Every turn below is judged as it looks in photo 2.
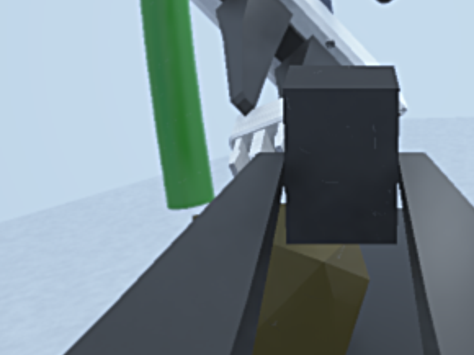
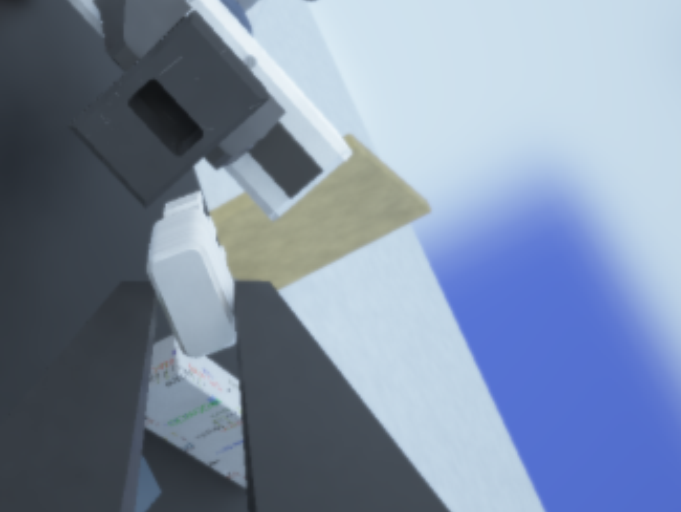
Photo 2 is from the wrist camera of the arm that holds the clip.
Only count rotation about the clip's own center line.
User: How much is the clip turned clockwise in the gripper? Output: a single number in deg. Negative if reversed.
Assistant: -21
